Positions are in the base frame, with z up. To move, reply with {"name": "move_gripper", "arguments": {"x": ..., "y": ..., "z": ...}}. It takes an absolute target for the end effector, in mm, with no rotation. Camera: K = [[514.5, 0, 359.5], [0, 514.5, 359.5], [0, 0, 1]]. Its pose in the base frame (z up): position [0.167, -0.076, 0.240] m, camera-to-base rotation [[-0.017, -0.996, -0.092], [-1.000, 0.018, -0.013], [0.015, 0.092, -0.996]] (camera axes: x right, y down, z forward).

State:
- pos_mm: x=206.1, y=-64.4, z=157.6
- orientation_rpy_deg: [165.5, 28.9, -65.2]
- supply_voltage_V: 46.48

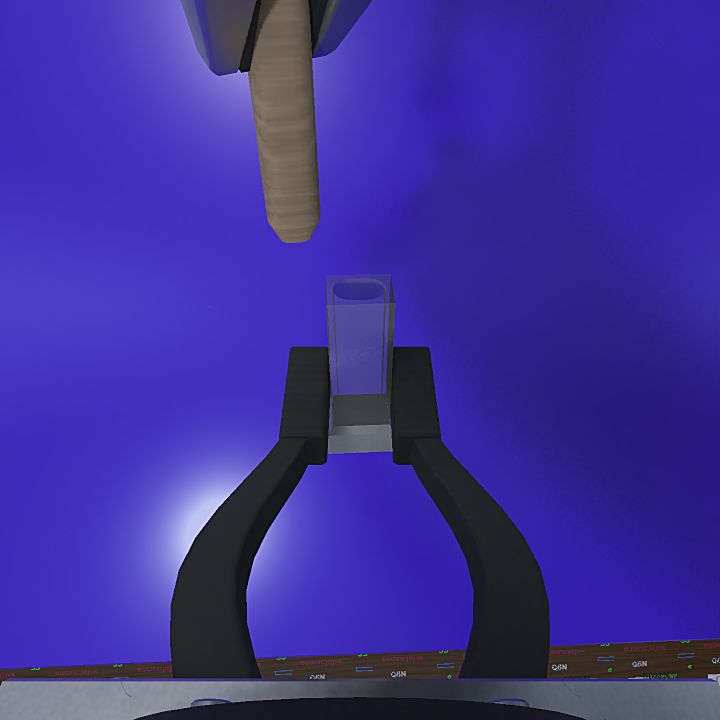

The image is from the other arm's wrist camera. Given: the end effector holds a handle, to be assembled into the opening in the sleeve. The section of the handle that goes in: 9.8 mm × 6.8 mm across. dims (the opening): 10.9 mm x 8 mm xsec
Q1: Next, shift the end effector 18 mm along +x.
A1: {"name": "move_gripper", "arguments": {"x": 224.1, "y": -64.4, "z": 157.6}}
